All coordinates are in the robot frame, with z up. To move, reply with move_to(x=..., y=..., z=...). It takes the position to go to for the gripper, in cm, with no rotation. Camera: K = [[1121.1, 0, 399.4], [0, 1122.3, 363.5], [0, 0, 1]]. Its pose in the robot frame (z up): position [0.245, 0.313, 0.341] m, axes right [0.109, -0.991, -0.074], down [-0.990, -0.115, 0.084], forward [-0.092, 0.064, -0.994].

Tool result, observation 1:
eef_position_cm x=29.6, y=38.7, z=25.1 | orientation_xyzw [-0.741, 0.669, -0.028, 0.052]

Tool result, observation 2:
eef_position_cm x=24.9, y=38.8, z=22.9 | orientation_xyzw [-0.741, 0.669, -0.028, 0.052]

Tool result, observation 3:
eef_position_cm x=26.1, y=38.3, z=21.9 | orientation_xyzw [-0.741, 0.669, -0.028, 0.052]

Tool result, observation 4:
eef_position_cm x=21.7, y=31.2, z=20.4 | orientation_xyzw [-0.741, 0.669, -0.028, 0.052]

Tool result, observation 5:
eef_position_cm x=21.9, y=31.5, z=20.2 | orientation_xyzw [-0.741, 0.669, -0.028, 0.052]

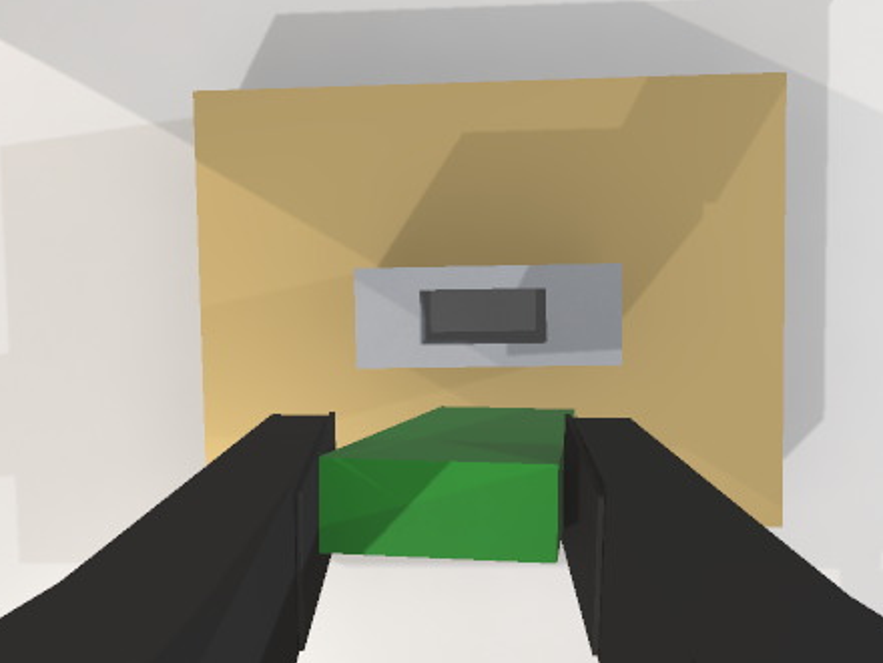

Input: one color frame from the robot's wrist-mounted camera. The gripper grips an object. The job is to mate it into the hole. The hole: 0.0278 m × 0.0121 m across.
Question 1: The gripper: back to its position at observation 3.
move_to(x=26.1, y=38.3, z=21.9)
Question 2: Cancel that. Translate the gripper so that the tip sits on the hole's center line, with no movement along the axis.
move_to(x=24.0, y=32.2, z=20.2)
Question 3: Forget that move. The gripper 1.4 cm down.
move_to(x=21.9, y=31.5, z=18.8)
